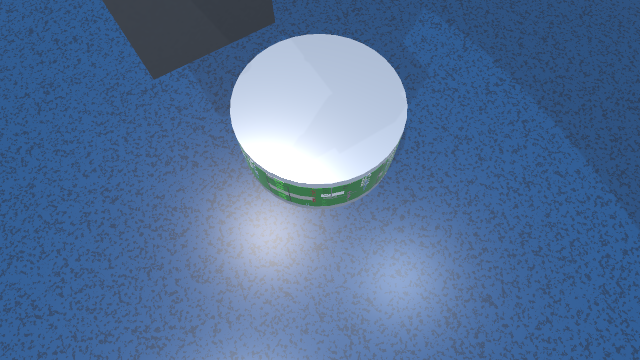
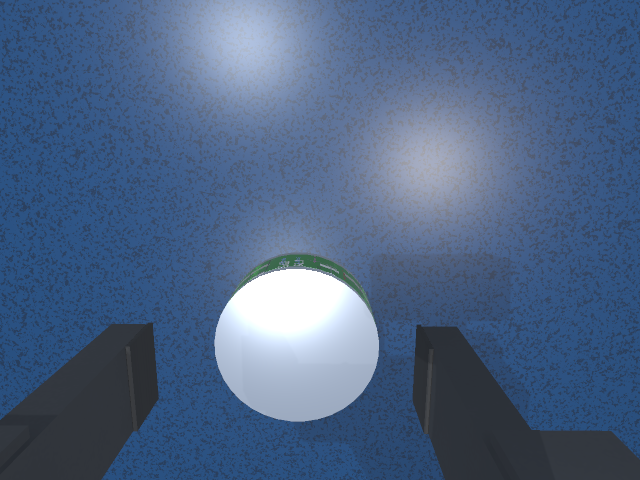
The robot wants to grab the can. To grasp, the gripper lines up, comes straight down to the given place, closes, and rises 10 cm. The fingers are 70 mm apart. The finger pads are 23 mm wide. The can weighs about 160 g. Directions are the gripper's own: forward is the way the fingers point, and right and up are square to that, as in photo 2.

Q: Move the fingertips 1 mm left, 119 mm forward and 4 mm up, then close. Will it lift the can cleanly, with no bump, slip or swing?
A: No.
